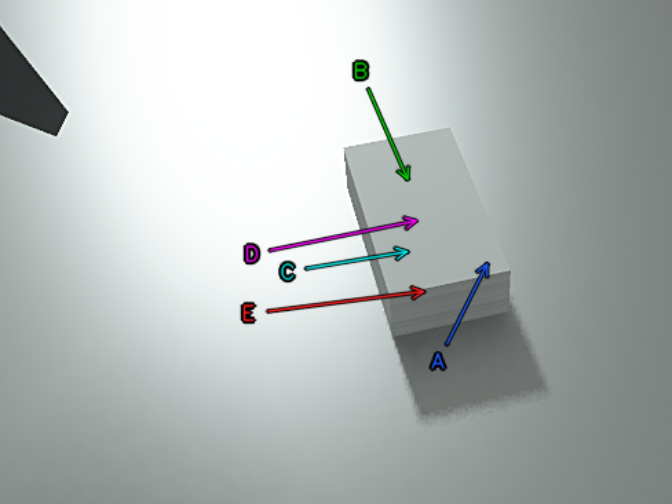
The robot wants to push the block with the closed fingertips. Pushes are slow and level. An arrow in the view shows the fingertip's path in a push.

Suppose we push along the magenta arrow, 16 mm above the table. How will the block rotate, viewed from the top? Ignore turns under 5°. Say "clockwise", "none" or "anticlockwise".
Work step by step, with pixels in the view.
The push goes from [269, 250] to [416, 220].
In the view, it goes mostly right.
The center of mass is at [422, 226]. Projected to the push's height, it's at [422, 220].
The push's line passes through the center of mass.
Pushing right, through the center of mass, slides it with almost no turn.
Answer: none
